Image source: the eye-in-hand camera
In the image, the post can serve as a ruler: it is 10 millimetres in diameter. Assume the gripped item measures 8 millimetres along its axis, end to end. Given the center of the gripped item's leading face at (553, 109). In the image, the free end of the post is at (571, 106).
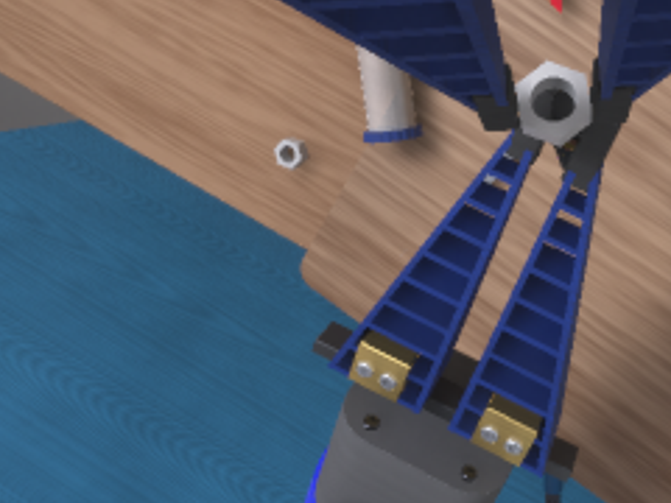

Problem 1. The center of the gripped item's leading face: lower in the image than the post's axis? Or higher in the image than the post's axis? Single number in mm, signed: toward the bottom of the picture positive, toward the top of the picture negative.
+1.0

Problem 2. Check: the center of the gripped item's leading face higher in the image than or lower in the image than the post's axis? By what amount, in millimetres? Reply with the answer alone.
1.0 mm lower

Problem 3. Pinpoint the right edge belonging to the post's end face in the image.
(591, 106)

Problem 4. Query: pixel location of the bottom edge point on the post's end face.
(571, 126)

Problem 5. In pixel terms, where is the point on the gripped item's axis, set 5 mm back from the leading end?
(553, 103)

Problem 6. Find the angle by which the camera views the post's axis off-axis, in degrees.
12

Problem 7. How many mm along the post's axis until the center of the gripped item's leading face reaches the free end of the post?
Hard to tell from nearly end-on: probably 0 to 9 mm. A side view would help.

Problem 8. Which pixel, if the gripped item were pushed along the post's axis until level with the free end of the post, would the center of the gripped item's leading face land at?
(553, 110)

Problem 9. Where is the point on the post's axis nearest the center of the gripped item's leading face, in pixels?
(571, 105)

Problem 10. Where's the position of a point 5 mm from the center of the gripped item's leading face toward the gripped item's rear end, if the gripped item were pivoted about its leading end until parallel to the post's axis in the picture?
(552, 105)
